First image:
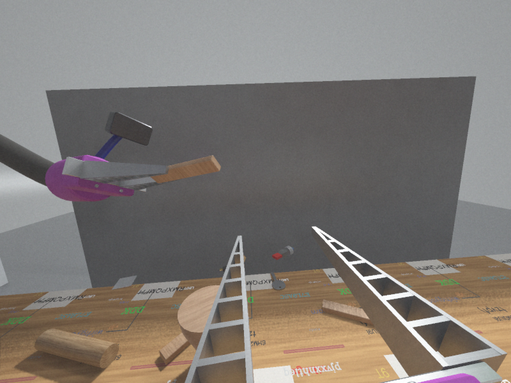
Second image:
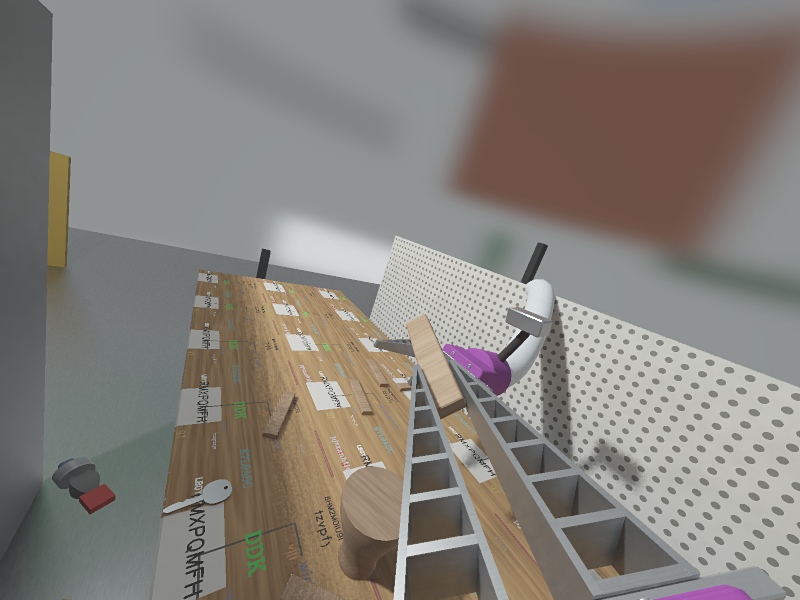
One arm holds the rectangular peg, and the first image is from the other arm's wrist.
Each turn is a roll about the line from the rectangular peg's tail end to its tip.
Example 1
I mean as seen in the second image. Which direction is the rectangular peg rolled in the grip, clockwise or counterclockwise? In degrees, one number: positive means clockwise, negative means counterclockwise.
-25
